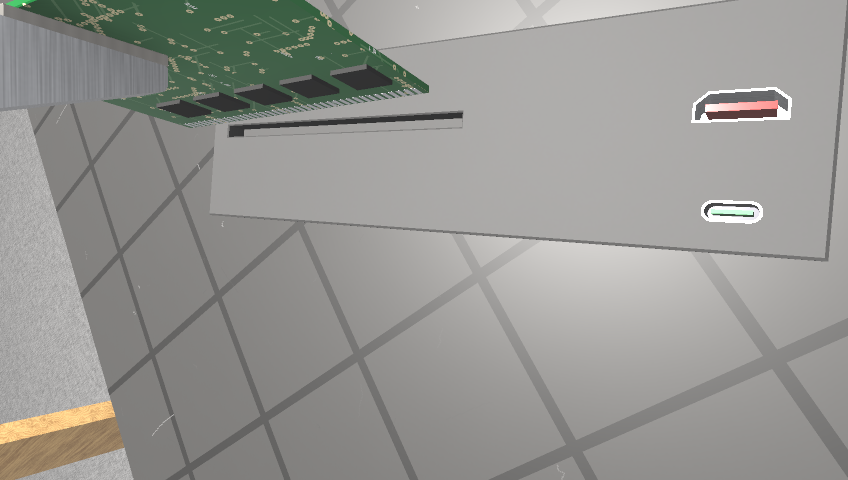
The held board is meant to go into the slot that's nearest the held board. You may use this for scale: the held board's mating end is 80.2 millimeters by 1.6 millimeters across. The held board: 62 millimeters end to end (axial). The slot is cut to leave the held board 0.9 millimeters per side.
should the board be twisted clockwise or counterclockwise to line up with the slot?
clockwise
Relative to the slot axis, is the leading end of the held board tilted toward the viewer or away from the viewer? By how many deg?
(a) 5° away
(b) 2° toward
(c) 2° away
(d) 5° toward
c
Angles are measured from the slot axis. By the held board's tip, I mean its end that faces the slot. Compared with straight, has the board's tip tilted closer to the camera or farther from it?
Farther from the camera.
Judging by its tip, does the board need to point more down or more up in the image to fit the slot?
up
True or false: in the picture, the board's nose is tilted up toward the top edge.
False
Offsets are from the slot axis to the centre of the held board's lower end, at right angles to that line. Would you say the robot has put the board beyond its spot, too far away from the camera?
Yes
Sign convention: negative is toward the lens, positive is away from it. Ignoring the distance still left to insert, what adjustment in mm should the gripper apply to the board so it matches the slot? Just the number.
-4.7
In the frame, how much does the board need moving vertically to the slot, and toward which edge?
1.5 mm, toward the bottom edge
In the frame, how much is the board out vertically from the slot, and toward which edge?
1.5 mm, toward the top edge
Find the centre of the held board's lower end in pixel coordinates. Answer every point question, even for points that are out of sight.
(294, 110)
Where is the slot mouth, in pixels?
(327, 126)
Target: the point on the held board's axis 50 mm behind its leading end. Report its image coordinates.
(104, 30)
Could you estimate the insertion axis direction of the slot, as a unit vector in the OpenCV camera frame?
[0.53, 0.03, 0.85]
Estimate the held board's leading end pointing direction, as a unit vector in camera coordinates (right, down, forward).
[0.49, 0.09, 0.87]
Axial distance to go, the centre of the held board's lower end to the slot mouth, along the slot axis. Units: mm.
8.5 mm
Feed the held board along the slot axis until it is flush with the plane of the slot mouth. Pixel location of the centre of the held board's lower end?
(316, 117)
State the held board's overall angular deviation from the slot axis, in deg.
4°
